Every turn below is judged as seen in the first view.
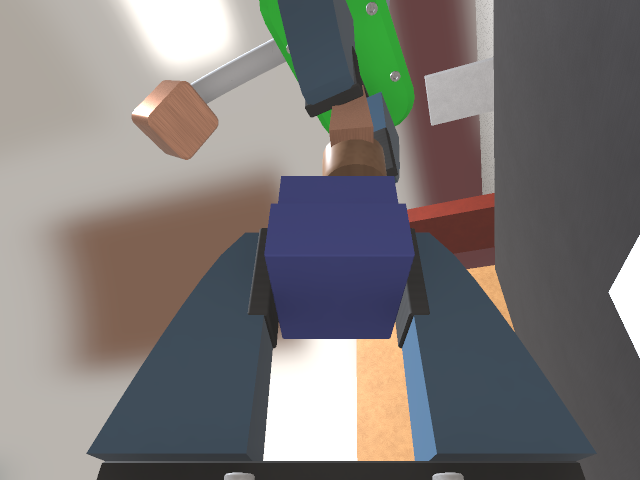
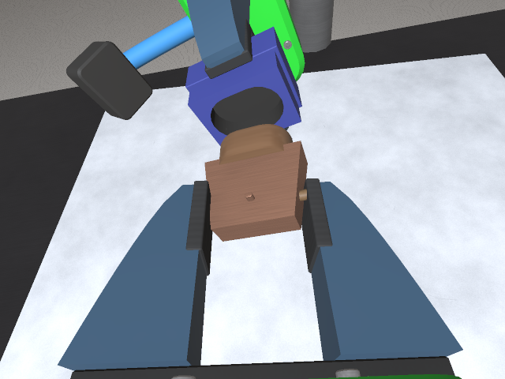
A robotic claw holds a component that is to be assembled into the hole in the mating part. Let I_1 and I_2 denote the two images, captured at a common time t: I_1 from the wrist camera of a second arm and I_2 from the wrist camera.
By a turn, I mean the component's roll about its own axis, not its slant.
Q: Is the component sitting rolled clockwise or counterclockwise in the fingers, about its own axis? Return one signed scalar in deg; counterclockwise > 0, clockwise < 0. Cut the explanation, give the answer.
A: -19
